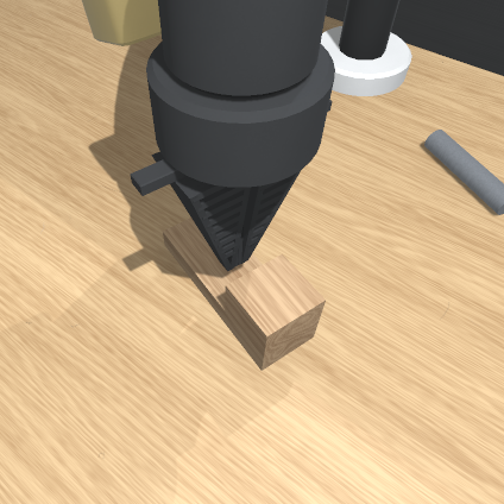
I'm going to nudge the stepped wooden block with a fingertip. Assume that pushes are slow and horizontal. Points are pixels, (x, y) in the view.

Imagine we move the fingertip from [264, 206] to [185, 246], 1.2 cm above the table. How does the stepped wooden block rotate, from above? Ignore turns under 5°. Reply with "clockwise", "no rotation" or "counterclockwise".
counterclockwise
